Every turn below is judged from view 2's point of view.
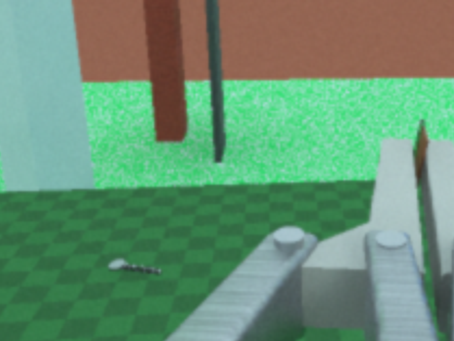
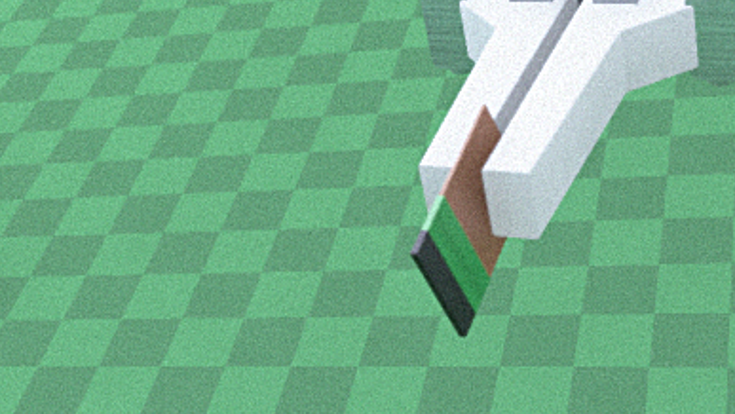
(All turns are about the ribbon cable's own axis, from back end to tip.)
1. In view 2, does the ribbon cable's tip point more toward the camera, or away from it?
Toward
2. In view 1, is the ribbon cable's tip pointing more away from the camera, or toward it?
Away
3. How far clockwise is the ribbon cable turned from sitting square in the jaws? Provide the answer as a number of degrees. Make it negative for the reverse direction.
-10
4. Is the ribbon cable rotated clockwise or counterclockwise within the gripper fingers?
Counterclockwise
